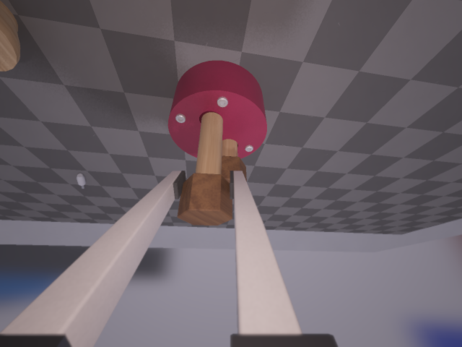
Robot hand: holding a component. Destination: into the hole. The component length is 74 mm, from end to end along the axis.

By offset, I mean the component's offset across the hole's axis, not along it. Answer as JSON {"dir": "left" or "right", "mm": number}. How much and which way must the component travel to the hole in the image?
{"dir": "left", "mm": 1.3}

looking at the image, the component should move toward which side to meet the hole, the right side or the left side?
the left side

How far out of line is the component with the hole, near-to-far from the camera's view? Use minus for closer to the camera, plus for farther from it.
-1.5 mm

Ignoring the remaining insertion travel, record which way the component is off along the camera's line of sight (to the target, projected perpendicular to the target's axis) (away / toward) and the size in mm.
Toward, 1.5 mm

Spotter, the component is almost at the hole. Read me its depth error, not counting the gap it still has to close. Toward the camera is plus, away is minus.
+1.5 mm
